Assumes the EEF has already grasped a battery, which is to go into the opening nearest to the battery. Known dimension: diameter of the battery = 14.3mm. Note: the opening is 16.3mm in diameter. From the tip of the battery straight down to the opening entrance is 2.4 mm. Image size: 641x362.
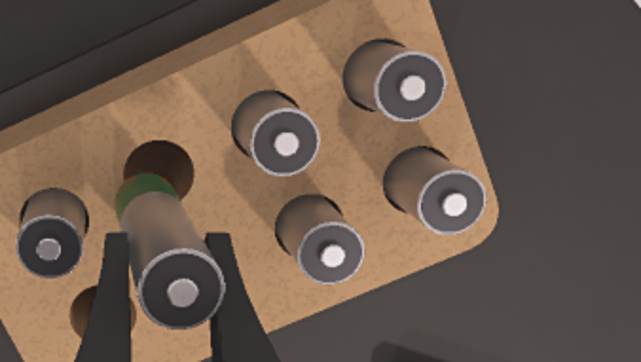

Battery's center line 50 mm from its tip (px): (181, 290)
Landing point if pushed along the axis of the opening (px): (144, 199)
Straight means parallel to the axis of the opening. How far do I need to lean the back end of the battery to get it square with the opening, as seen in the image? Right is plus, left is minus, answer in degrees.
-4°
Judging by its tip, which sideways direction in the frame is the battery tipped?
Left
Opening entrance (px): (158, 174)
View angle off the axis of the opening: 16°
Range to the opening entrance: 16.8 cm
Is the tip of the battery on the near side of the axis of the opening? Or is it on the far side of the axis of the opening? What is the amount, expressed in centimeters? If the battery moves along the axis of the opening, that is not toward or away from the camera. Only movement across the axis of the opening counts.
Far side, 0.52 cm
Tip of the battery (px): (145, 202)
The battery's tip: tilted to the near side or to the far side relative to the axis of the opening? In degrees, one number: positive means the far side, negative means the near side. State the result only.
0
